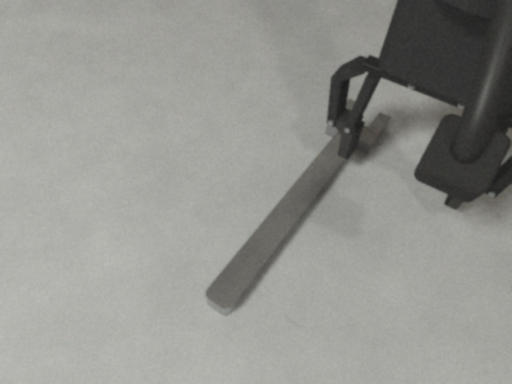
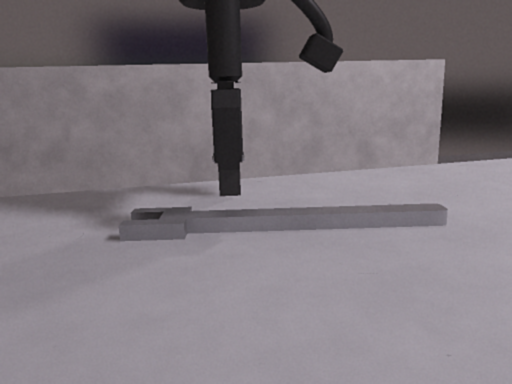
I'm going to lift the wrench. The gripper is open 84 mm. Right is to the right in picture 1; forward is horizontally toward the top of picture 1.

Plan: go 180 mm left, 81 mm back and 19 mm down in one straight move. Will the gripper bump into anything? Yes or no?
Yes
